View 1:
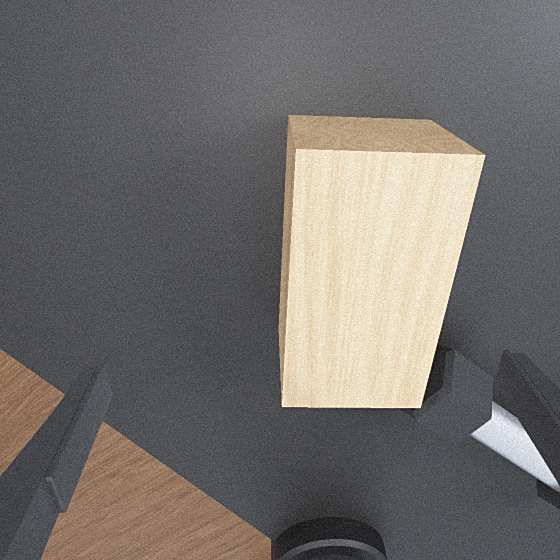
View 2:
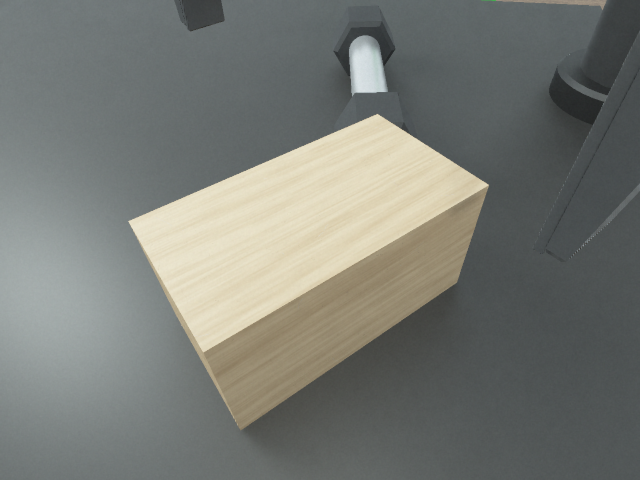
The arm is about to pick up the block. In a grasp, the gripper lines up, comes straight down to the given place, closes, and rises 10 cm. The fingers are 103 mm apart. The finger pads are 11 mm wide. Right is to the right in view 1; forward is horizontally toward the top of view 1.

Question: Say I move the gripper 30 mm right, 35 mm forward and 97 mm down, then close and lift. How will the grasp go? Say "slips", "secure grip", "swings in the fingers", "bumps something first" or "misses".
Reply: secure grip
